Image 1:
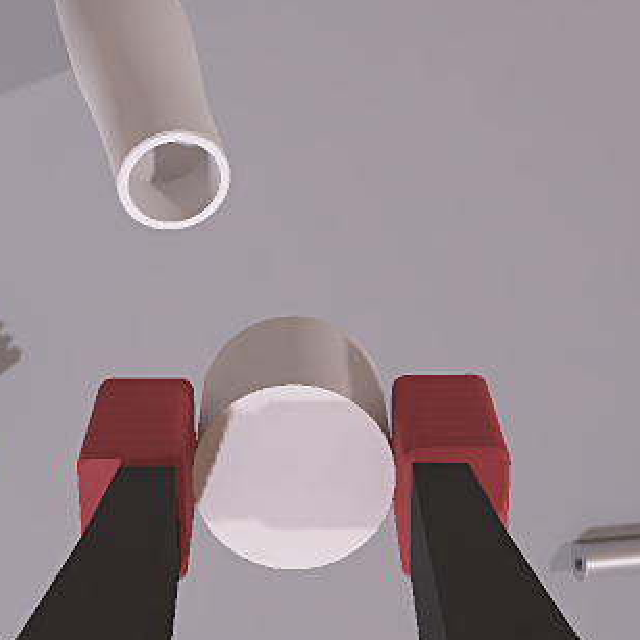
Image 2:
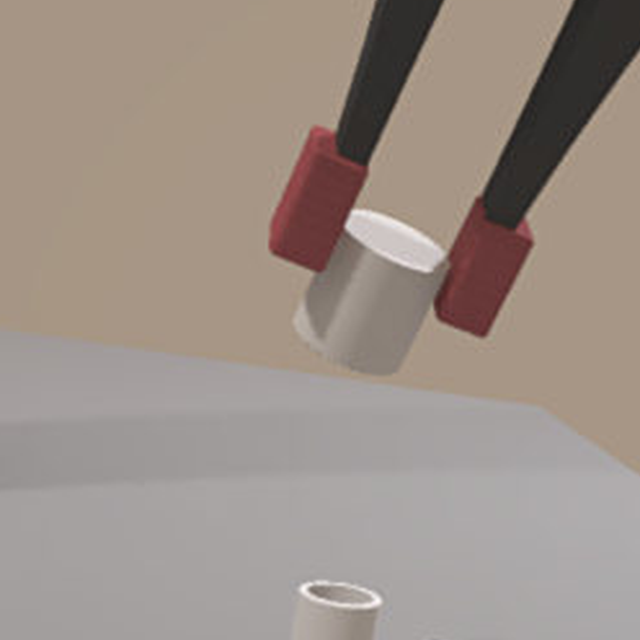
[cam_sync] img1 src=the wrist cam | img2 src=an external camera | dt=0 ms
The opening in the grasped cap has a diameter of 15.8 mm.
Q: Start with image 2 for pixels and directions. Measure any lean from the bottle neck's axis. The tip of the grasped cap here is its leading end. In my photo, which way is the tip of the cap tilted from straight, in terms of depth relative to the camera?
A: Away from the camera
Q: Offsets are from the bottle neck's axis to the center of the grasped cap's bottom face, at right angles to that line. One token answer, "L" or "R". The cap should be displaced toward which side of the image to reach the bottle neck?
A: R
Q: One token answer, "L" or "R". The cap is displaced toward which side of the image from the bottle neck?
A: L
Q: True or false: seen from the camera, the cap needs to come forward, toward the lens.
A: True
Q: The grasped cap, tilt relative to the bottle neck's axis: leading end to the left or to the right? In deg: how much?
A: 15 deg left
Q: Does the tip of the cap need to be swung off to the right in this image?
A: Yes.
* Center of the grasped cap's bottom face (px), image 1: (292, 401)
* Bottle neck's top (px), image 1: (174, 182)
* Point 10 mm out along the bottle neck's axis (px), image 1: (188, 225)
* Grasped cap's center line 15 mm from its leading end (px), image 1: (293, 456)
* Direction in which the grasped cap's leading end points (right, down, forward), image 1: [0.00, -0.39, 0.92]
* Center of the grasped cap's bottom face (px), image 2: (346, 344)
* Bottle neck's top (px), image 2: (340, 594)
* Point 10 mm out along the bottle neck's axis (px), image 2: (349, 538)
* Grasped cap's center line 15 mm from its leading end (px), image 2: (382, 268)
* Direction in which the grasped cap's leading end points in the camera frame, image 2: [-0.45, 0.80, 0.39]
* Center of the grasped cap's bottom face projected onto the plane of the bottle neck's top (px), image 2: (307, 587)
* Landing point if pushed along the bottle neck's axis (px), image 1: (218, 192)
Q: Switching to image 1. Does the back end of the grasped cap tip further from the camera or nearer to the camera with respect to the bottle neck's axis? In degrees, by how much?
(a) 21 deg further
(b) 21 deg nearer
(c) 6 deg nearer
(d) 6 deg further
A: b
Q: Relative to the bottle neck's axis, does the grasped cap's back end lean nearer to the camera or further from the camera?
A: Nearer
